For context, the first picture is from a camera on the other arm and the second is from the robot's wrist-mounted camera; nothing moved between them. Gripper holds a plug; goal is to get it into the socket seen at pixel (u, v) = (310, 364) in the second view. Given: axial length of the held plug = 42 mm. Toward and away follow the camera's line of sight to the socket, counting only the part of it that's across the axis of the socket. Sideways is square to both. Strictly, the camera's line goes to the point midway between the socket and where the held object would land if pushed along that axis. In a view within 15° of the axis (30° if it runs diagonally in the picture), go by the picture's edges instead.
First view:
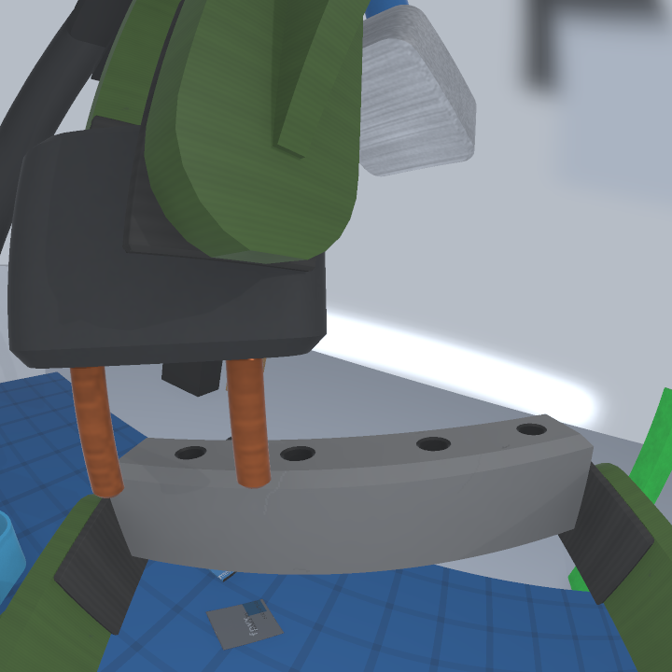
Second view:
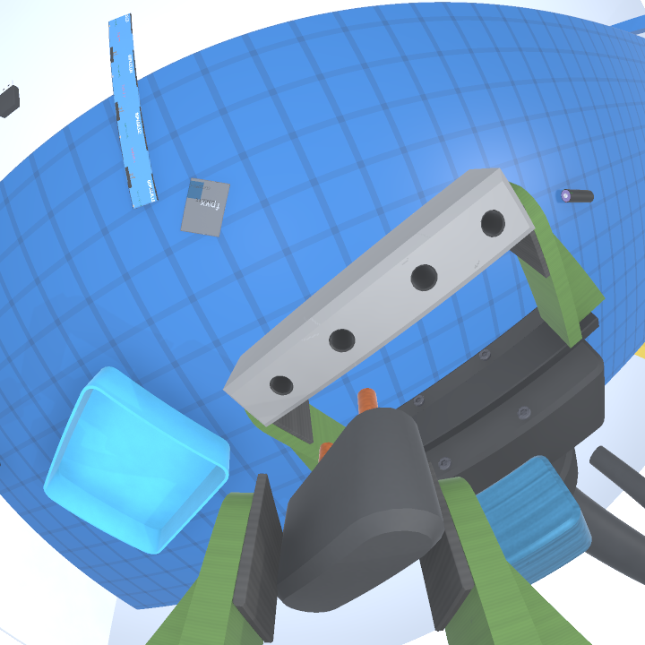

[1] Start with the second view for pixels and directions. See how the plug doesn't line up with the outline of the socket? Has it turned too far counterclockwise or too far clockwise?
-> counterclockwise
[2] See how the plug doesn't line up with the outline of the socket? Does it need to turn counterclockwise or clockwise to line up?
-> clockwise
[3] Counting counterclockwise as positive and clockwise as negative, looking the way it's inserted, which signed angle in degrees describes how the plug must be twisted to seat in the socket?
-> -21°
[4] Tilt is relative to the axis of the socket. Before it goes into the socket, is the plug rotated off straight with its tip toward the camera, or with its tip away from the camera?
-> It's rotated with its tip away from the camera.
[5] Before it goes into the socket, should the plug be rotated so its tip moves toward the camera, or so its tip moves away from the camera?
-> It should be rotated so its tip moves toward the camera.
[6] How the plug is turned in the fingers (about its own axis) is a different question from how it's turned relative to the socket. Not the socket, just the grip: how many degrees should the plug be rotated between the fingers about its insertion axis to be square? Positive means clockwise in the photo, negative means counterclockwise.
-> -32°
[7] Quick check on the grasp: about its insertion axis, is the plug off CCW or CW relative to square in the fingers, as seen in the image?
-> CW
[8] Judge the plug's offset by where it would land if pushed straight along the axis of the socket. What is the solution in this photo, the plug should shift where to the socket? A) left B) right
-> A
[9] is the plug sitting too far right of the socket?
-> yes
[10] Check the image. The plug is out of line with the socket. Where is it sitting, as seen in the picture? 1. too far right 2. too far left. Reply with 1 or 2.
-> 1
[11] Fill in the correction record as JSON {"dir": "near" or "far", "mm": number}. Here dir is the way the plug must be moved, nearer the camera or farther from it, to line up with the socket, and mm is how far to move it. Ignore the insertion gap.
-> {"dir": "near", "mm": 15}
